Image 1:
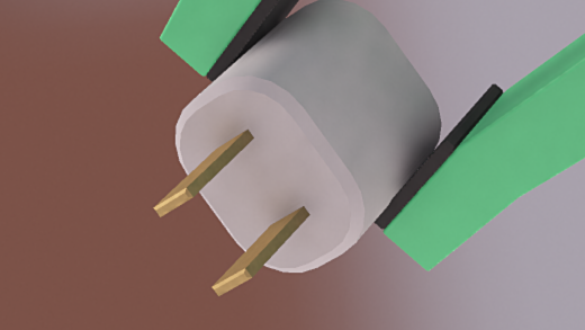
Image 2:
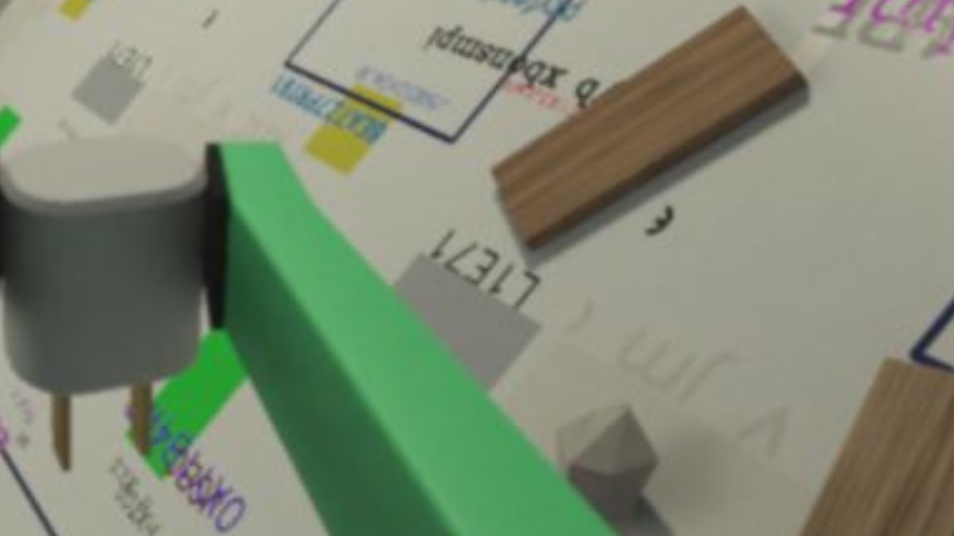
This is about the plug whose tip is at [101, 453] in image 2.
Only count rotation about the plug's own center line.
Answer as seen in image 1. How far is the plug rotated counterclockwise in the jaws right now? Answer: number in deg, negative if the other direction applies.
-16
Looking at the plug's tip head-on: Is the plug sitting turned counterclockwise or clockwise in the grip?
Clockwise
